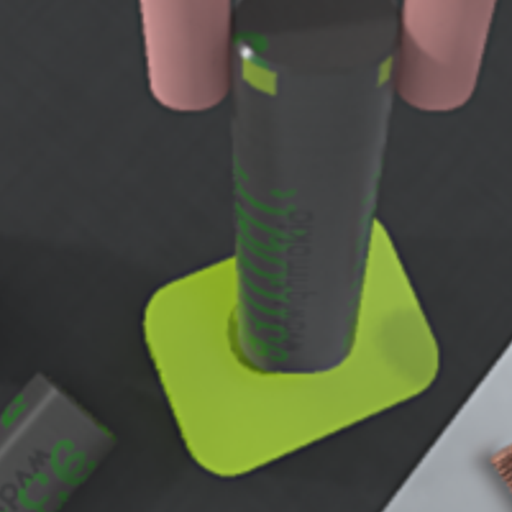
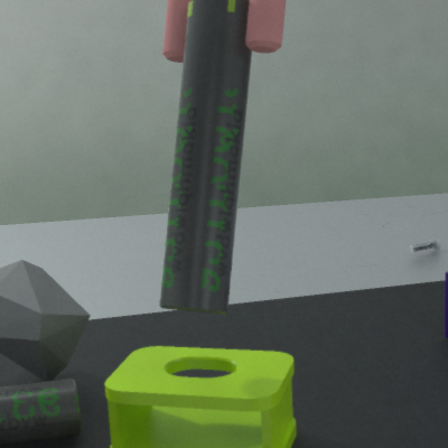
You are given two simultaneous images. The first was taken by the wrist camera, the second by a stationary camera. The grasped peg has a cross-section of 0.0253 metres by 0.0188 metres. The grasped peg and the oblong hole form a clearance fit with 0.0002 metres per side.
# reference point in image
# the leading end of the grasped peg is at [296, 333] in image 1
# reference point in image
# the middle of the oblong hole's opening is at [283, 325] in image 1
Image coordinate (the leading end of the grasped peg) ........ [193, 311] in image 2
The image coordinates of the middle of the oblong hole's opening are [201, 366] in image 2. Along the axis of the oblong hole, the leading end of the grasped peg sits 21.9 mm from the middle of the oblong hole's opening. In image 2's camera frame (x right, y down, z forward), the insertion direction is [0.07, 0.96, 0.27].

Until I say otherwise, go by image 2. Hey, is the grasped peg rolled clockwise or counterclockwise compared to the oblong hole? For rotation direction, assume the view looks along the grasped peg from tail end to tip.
clockwise
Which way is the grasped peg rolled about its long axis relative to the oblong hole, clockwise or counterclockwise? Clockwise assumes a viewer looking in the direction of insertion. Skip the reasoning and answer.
clockwise
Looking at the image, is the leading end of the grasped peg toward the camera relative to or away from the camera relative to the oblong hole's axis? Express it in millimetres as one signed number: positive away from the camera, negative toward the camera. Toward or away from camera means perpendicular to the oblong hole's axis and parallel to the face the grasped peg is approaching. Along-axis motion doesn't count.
-3
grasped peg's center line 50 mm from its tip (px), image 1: [304, 219]
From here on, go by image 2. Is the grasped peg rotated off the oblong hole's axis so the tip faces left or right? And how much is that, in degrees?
left, 9°
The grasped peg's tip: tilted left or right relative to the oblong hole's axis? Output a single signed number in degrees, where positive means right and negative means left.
-9
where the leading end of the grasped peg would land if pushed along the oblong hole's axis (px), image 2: [196, 369]
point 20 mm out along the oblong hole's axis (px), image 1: [293, 319]
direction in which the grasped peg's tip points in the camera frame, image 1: [0.00, 0.60, 0.80]
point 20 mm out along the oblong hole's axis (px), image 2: [197, 313]
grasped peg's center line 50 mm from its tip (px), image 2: [206, 169]
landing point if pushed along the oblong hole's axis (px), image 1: [285, 339]
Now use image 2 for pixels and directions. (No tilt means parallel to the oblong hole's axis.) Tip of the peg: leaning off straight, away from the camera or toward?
Toward
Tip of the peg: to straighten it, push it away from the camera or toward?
Away
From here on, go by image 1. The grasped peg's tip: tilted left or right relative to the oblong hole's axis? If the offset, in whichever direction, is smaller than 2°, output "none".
right
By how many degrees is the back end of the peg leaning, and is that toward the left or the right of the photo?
5°, toward the left.
